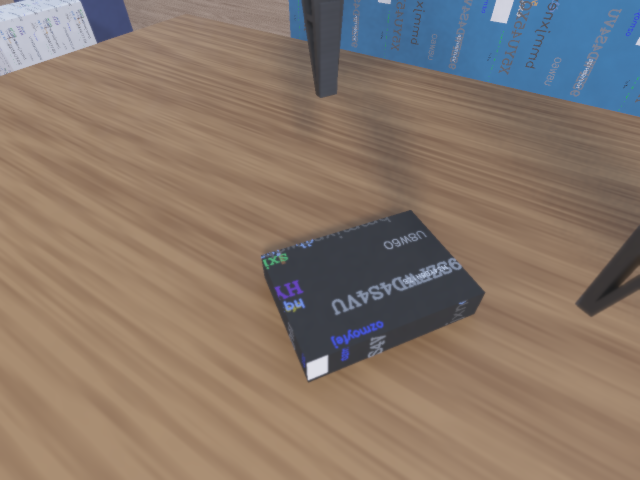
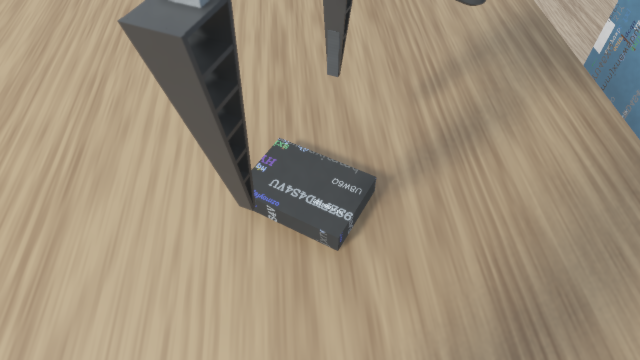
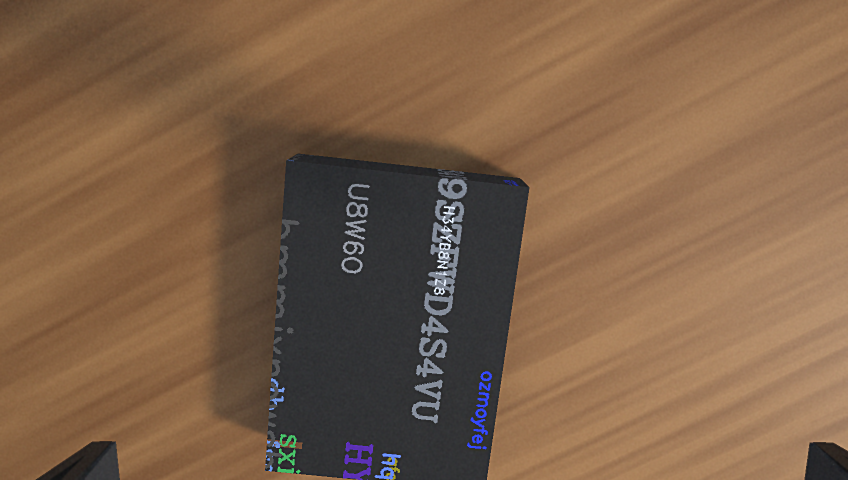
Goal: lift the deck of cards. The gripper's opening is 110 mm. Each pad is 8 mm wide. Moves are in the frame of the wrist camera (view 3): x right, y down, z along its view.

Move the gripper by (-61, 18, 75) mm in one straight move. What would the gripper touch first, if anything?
The deck of cards
